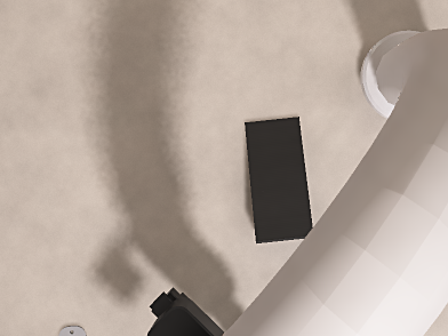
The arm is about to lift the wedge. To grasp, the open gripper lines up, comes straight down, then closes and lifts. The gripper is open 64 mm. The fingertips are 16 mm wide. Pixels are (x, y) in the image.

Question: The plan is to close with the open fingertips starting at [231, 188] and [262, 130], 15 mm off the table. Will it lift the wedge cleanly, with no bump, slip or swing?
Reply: No
